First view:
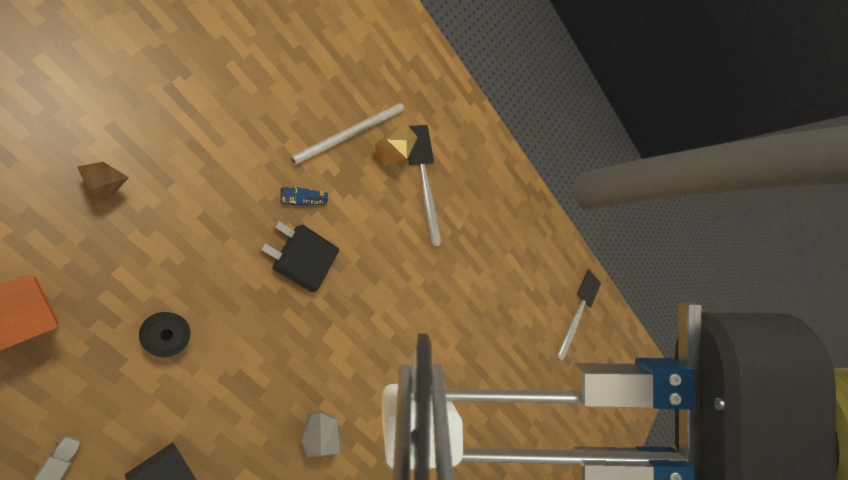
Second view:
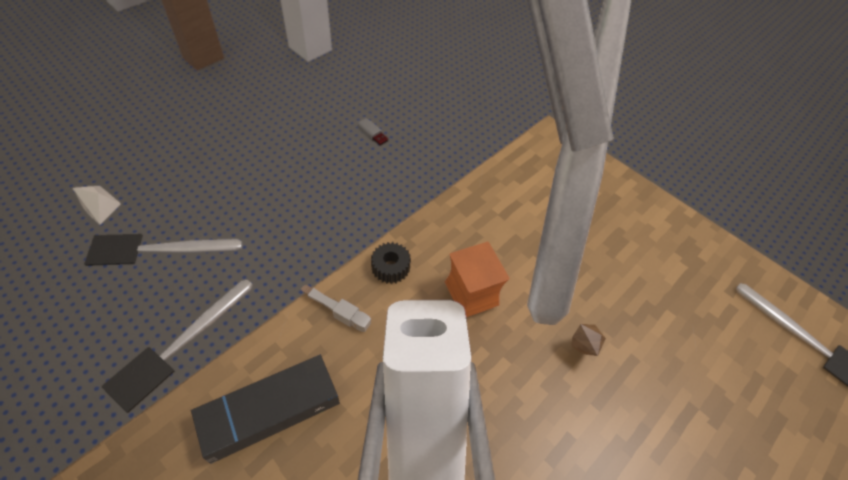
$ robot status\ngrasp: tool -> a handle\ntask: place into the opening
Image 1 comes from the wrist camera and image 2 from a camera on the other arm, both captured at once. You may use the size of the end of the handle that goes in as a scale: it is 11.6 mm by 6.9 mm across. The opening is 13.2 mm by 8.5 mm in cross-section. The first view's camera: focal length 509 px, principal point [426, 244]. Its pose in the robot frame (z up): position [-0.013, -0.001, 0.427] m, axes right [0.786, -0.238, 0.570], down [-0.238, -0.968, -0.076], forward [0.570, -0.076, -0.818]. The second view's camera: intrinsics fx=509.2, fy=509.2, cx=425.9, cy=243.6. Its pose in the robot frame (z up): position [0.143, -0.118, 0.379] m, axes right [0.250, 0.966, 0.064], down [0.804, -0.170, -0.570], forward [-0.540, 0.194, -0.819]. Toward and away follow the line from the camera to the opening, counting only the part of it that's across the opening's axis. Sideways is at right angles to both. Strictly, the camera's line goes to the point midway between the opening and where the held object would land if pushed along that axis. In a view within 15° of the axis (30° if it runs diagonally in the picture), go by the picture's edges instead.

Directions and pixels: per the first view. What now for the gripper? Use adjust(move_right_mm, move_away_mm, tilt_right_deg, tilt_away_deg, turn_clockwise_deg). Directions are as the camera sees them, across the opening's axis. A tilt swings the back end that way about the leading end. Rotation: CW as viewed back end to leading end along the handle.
adjust(-11.7, 31.8, 3, 8, -2)

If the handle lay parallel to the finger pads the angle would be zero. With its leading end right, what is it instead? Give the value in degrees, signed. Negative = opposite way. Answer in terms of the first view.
0.0

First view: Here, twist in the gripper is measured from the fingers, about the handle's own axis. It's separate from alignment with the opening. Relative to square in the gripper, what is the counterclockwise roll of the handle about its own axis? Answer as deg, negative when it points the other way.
-2.3
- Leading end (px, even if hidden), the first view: [420, 361]
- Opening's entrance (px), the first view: [419, 443]
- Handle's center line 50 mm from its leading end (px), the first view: [421, 377]
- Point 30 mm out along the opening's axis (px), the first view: [428, 474]
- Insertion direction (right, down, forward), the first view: [-0.12, 0.02, 0.99]
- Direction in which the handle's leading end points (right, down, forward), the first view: [-0.01, 0.13, 0.99]
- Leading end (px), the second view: [545, 320]
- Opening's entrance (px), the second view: [423, 327]
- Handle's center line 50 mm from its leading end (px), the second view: [585, 141]
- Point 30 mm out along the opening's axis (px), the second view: [423, 231]
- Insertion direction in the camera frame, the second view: [0.00, 0.89, 0.46]
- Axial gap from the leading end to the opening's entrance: 2.4 mm
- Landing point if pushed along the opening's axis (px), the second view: [544, 327]
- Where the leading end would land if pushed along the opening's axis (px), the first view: [420, 360]

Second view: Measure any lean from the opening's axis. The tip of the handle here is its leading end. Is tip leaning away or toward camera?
toward

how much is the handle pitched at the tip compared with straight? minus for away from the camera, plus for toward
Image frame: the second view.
+6.9°
